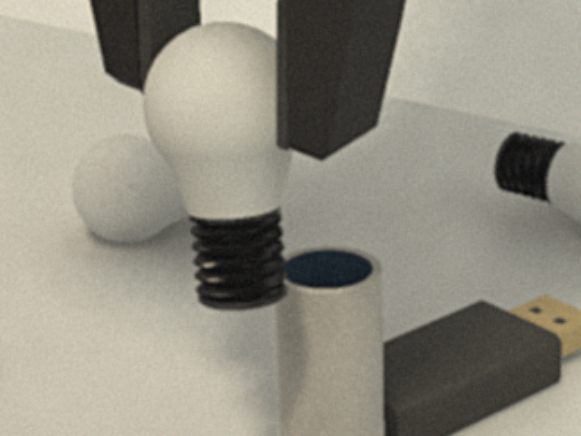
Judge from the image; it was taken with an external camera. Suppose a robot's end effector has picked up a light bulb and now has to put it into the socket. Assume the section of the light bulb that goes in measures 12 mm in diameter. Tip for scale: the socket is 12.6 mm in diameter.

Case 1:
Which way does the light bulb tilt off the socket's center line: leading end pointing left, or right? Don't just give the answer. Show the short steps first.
Leading end at (242, 297)
30 mm back along its center line: (221, 63)
If it were straight, that would be at (232, 72)
The difference has a component of 11.1 px left
At about 8.28 px/mm, that's 11.1 / 8.28 = 1.3 mm
Its back end leans asin(1.3 / 30) = 2° that way, so its leading end points right
Answer: Right
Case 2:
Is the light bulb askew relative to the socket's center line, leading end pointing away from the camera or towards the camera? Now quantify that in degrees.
Towards, 9°
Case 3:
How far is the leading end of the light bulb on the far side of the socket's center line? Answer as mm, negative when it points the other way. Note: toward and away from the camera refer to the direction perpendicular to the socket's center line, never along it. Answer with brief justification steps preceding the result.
Leading end at (242, 297), socket at (327, 269)
Gap along the axis ≈ 3.6 mm
Pushed straight in, it lands at (244, 323)
Its miss has a component of 50.9 px towards the camera
Scale that way ≈ 3.35 px/mm
Offset = 50.9 / 3.35 = 15.2 mm
Answer: -15.2
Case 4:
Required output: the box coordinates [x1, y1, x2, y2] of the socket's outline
[280, 249, 373, 289]
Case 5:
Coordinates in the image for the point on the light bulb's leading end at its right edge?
(287, 294)
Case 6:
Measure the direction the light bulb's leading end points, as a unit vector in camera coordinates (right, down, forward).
[0.07, 0.95, 0.31]
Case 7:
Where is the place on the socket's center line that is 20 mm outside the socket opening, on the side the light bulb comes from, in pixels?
(323, 130)
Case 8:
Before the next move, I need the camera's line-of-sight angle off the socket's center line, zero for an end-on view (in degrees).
65°
